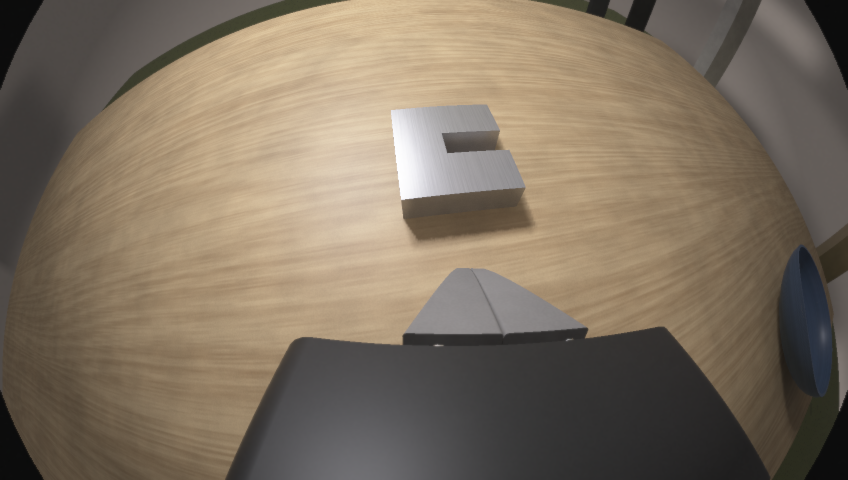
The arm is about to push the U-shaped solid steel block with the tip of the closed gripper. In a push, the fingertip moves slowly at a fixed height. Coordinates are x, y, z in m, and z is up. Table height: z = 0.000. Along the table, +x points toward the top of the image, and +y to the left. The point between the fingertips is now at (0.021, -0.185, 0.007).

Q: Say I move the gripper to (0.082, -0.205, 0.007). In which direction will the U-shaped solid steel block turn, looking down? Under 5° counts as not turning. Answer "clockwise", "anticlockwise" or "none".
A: anticlockwise

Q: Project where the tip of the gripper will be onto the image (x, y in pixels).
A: (493, 178)

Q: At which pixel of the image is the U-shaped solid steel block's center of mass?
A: (447, 153)

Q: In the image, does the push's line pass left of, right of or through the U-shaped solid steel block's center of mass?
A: Right of it
